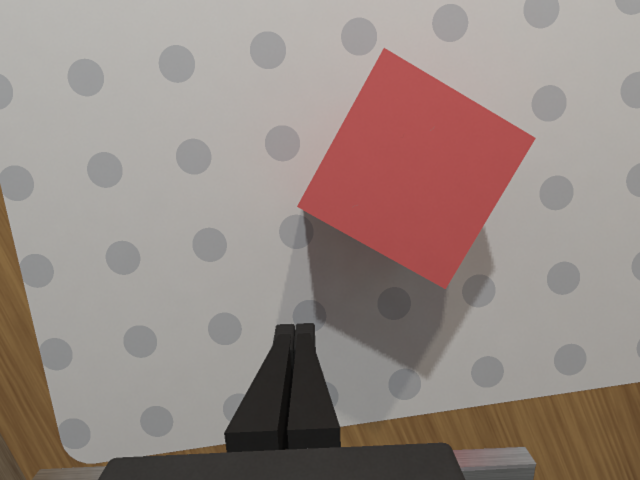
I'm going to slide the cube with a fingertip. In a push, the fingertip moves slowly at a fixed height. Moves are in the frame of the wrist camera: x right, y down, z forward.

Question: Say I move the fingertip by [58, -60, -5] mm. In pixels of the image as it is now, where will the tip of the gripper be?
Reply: [435, 198]

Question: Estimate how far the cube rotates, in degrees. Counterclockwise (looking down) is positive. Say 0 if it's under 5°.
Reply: 38
